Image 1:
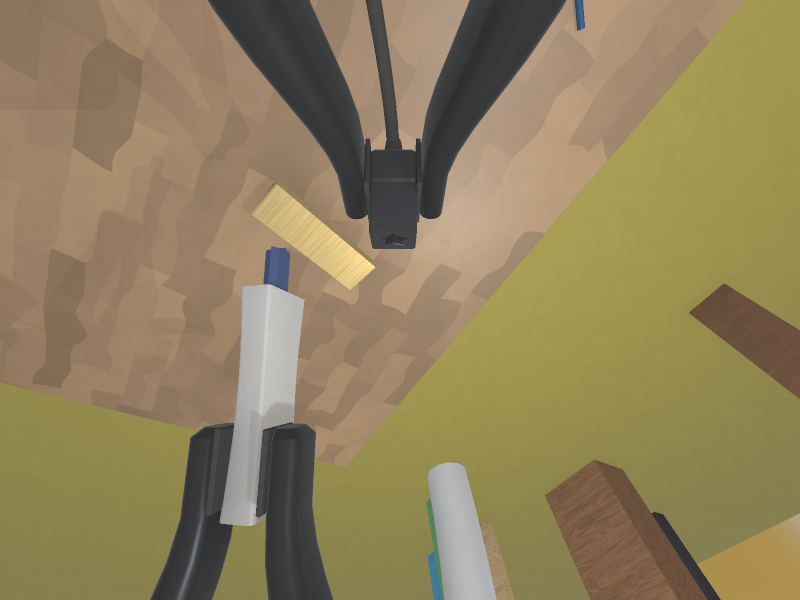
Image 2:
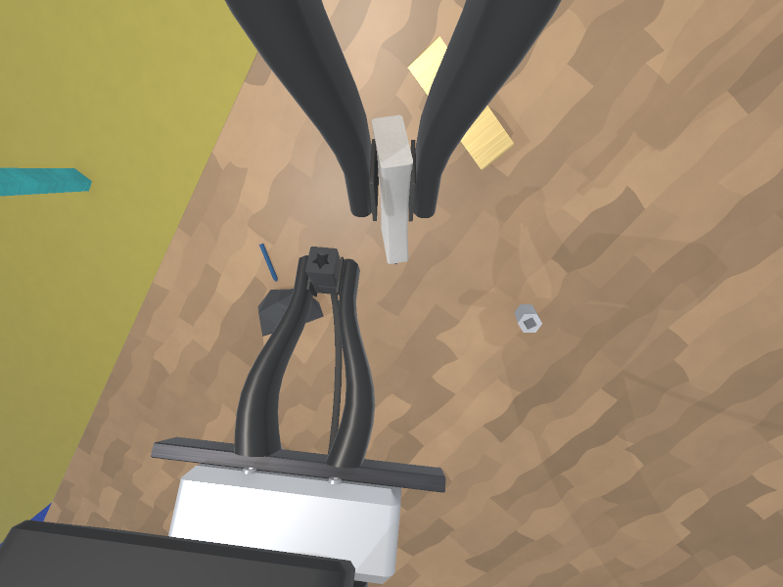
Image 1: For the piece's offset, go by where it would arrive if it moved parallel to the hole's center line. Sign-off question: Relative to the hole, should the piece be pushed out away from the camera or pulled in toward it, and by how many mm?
In toward the camera, 8.8 mm

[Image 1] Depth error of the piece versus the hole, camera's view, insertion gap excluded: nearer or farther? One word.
farther

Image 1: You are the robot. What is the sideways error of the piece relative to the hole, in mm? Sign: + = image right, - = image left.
-30.5 mm

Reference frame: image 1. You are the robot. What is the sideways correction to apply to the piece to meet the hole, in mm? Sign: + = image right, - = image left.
+30.5 mm

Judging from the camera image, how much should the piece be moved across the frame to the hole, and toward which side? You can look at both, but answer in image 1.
30.5 mm toward the right

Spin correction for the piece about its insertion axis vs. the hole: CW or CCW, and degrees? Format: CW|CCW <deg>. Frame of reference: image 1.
CW 15
